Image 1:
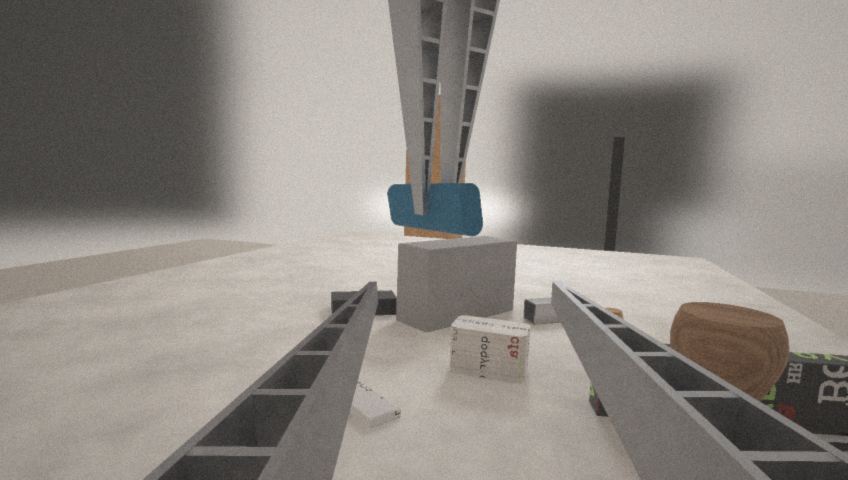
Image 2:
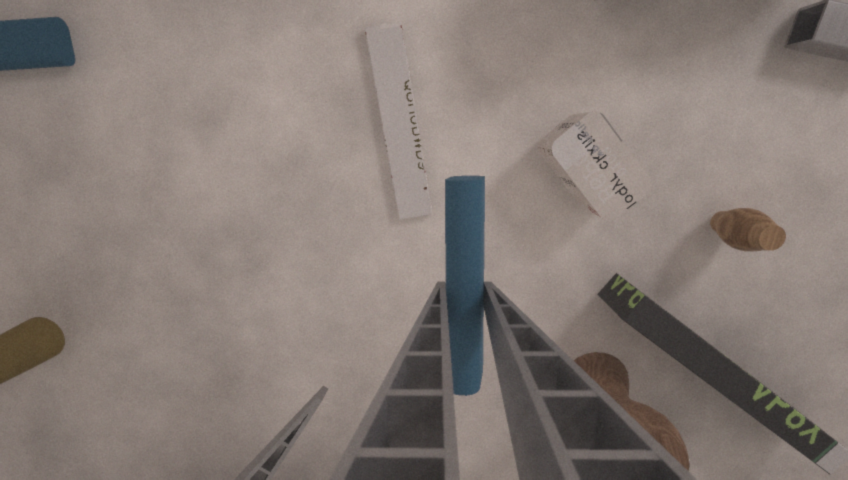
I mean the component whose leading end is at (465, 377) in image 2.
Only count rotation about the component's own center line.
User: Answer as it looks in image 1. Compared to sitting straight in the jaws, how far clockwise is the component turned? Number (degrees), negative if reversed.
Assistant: -10.1

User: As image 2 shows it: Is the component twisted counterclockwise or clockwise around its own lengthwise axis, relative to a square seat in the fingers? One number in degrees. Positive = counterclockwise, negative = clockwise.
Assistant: -10.1

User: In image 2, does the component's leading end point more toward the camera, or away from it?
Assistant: Away

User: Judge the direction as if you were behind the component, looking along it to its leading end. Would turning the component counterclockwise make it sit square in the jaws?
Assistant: Yes
